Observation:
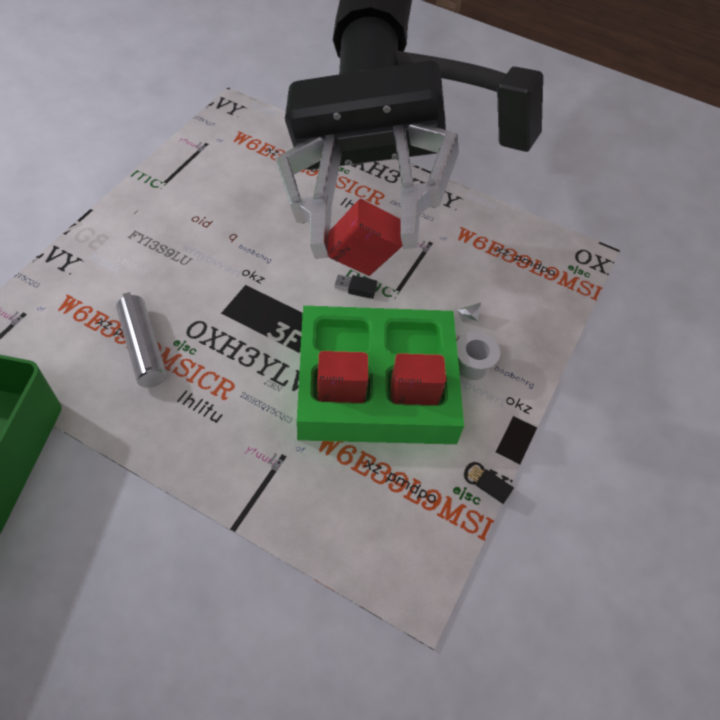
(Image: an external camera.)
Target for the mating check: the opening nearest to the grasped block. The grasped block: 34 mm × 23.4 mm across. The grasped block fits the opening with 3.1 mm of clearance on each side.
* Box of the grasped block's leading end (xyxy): [326, 229, 372, 277]
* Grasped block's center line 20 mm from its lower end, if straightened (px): (351, 231)
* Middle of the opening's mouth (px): (342, 334)
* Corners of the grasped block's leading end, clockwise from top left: (328, 229), (372, 250), (371, 277), (326, 256)

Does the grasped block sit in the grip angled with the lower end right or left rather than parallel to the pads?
Left
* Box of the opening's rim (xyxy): [314, 317, 370, 351]

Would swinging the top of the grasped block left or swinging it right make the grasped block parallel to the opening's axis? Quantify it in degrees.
Left, 31°

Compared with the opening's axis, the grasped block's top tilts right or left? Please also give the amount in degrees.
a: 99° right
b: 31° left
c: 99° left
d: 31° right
d

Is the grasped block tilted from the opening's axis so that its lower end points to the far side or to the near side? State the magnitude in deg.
Far side, 1°

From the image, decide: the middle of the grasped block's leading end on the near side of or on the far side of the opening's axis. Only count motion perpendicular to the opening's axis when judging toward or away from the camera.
Far side

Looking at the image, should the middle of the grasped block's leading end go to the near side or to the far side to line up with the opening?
Near side
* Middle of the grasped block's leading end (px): (349, 253)
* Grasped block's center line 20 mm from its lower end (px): (367, 235)
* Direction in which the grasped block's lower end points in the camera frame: [-0.56, 0.43, 0.71]

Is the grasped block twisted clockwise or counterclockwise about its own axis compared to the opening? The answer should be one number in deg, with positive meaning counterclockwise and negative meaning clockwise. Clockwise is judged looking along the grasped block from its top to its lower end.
-1

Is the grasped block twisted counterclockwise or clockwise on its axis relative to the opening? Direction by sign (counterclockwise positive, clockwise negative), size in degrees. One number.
-1
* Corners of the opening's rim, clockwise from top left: (316, 317), (369, 319), (370, 351), (314, 349)
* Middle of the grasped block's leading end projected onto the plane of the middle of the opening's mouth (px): (344, 331)
